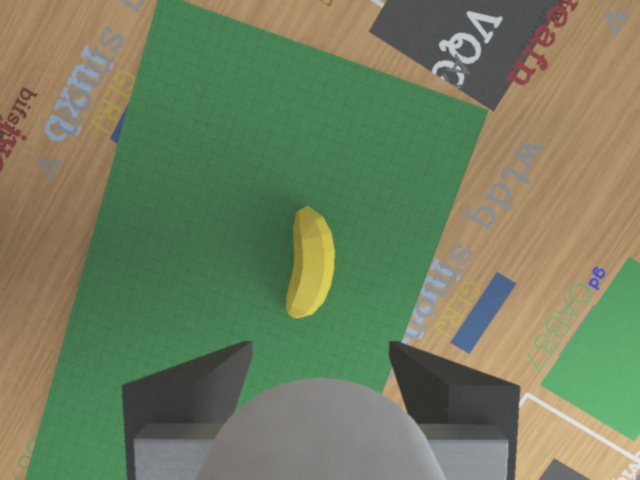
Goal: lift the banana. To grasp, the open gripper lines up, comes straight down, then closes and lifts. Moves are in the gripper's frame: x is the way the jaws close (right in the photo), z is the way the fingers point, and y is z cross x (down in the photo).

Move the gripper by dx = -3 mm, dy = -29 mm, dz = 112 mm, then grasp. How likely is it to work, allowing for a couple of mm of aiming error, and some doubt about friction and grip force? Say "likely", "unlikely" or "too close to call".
likely

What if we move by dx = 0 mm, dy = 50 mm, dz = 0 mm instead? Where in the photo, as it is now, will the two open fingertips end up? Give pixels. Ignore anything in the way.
(255, 441) and (387, 441)

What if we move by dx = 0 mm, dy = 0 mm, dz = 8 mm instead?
(256, 340) and (384, 341)

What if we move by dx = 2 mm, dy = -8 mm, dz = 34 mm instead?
(269, 309) and (377, 309)

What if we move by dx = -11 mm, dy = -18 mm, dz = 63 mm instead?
(259, 282) and (352, 282)

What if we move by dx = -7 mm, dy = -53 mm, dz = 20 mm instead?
(248, 239) and (369, 239)

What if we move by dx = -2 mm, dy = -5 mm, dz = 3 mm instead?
(250, 336) and (384, 336)

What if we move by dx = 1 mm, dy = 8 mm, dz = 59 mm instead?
(274, 319) and (368, 319)

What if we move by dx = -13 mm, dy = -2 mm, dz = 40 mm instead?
(249, 314) and (353, 314)
